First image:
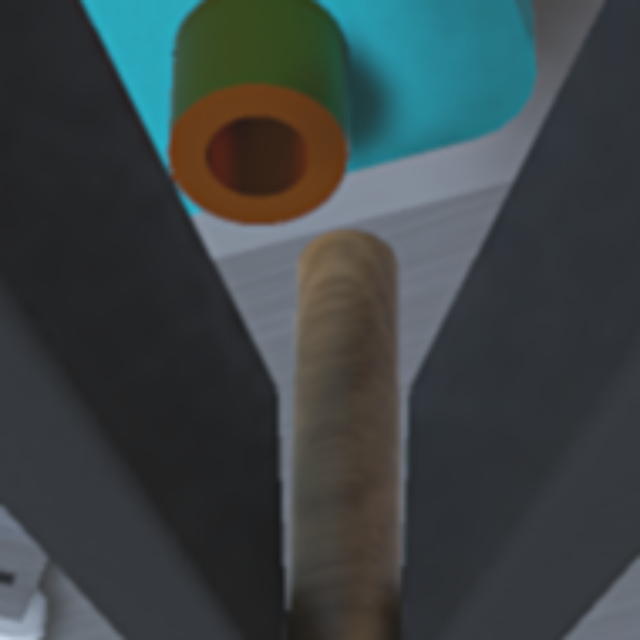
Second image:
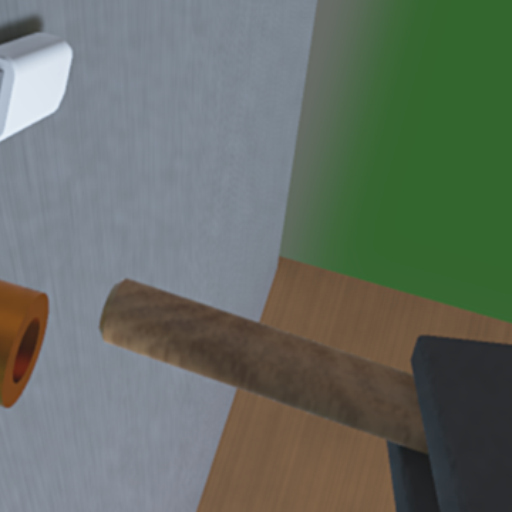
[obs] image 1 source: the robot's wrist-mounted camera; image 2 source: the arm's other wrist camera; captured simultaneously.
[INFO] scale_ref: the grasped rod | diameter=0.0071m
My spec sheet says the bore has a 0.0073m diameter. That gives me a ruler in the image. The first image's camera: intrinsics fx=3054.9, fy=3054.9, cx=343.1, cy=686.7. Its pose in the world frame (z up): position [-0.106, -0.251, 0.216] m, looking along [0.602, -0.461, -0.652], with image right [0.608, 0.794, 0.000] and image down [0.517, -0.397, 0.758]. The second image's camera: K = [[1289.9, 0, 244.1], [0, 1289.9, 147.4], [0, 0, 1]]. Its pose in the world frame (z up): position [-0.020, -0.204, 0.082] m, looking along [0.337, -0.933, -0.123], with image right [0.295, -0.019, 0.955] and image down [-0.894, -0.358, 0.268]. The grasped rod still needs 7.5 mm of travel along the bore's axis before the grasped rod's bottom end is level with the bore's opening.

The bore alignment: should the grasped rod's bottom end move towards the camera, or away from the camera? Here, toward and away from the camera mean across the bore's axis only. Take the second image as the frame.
Away
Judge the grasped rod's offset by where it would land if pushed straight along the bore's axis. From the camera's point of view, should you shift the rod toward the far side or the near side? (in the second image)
The far side
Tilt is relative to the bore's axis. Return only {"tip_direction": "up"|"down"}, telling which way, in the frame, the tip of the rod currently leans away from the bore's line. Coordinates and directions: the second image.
{"tip_direction": "up"}
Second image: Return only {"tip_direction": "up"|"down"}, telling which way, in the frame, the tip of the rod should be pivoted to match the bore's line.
{"tip_direction": "down"}
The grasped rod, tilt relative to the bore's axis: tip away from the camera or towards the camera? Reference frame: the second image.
Away
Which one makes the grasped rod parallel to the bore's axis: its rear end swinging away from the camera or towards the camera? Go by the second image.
Away
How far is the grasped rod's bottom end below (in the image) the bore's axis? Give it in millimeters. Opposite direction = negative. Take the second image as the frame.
-6.7
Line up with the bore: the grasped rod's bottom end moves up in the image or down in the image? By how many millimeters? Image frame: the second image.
Down, 6.7 mm
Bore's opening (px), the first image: (257, 156)
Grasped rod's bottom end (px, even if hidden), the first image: (348, 262)
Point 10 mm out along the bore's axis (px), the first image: (255, 251)
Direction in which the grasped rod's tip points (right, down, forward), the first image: [0.01, -0.73, 0.69]
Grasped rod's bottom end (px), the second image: (109, 307)
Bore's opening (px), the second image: (26, 350)
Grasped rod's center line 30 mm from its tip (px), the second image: (383, 401)
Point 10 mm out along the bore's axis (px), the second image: (115, 377)
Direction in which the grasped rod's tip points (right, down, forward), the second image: [-0.94, -0.30, 0.16]
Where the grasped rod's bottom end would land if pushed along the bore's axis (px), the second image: (42, 287)
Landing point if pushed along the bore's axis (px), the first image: (348, 191)
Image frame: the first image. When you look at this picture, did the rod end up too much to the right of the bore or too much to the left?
right
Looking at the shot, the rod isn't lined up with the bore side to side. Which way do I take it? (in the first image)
Left
